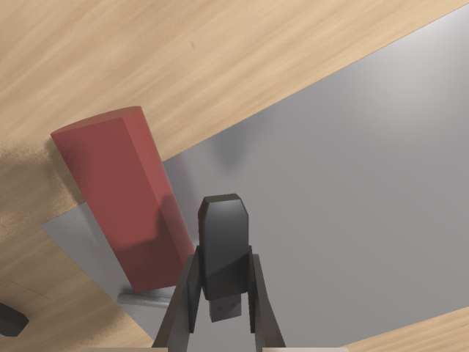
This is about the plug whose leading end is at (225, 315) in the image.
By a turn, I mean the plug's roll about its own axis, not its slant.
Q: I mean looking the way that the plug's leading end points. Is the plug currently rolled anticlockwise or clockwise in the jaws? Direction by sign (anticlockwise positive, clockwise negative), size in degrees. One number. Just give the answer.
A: 17
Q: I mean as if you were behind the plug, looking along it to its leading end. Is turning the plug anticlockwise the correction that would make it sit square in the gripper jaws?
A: no
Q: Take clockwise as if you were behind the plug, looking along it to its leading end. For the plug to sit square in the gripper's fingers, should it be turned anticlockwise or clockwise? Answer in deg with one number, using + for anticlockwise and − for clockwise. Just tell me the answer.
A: -17
